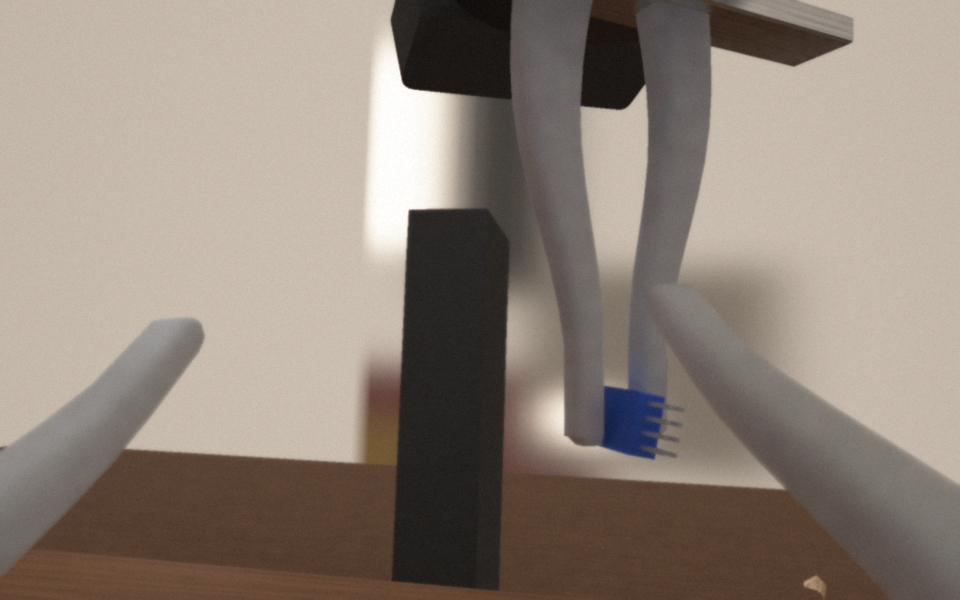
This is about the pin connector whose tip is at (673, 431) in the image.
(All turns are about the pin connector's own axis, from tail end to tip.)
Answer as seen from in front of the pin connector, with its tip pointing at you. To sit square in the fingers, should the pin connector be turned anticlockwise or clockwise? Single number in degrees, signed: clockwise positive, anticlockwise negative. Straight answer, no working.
-13

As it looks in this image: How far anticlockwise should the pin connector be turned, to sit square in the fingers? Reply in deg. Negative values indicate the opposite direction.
+13

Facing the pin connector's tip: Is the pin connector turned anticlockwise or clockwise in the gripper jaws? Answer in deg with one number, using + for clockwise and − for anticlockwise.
+13

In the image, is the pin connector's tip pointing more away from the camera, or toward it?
toward

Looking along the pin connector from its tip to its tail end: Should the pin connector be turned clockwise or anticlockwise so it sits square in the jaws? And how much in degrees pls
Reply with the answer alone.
anticlockwise, 13°
